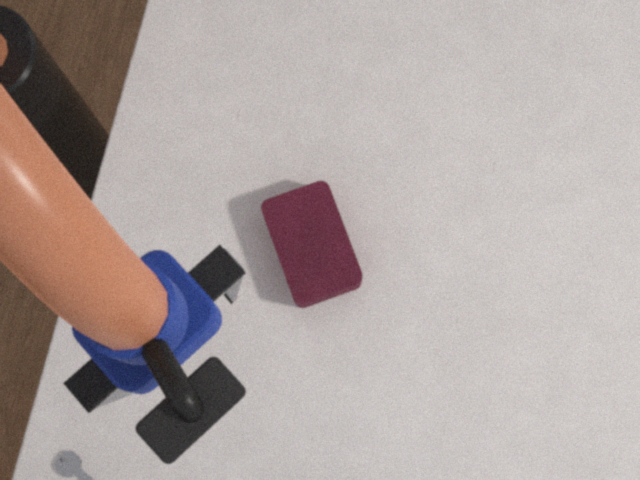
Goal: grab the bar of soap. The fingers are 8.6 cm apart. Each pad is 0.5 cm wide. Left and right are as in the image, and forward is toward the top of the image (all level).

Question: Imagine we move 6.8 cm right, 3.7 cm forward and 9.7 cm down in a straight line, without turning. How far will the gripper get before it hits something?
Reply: About 11.0 cm
